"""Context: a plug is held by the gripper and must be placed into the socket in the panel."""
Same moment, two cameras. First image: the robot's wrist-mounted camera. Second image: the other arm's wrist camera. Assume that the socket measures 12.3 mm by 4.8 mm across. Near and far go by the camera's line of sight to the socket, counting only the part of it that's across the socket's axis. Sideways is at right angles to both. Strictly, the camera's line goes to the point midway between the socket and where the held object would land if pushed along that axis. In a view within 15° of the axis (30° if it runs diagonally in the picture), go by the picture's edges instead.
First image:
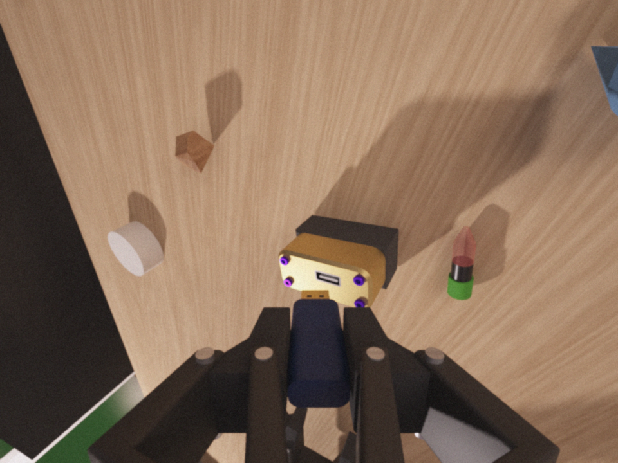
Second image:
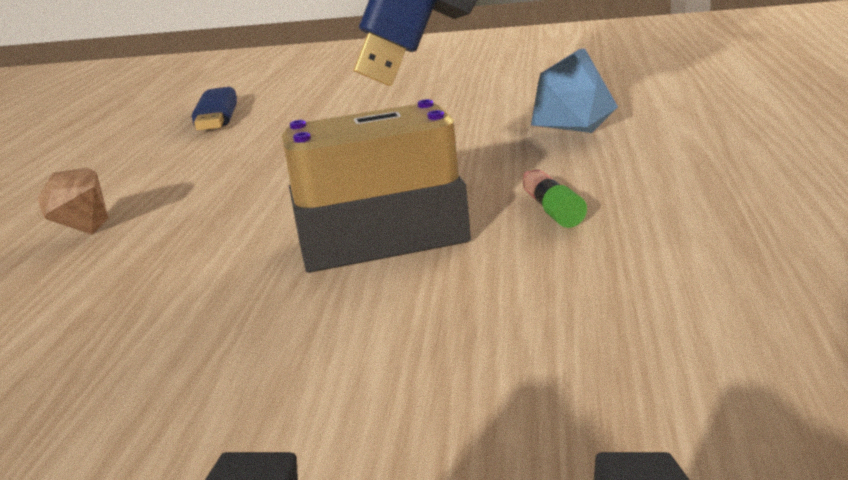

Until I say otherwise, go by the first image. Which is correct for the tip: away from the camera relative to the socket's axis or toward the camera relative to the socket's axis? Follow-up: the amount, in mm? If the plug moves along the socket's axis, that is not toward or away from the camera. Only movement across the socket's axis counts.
0 mm
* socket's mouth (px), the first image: (327, 278)
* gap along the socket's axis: 12 mm
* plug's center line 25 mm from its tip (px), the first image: (316, 329)
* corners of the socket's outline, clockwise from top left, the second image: (356, 118), (395, 112), (398, 116), (358, 123)
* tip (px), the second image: (372, 78)
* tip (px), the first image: (315, 294)
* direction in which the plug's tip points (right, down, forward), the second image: [-0.37, 0.92, 0.09]
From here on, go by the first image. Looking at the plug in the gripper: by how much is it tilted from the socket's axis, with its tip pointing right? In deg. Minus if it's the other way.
-19
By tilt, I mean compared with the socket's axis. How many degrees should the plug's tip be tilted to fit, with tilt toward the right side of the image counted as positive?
19°
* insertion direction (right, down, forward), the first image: [0.50, -0.47, 0.72]
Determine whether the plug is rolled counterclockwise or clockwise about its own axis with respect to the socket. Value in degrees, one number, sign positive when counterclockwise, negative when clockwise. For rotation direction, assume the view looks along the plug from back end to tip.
-3
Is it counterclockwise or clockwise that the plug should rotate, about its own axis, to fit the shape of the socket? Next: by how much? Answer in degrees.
3° counterclockwise
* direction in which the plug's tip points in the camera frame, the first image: [0.00, -0.31, 0.95]
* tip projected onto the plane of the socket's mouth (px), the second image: (377, 117)
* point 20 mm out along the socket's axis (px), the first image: (305, 305)
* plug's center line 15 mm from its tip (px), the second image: (390, 31)
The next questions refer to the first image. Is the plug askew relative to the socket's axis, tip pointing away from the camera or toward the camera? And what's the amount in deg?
28° away
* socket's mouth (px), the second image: (377, 117)
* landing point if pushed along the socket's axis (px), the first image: (327, 278)
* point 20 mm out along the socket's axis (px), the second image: (368, 52)
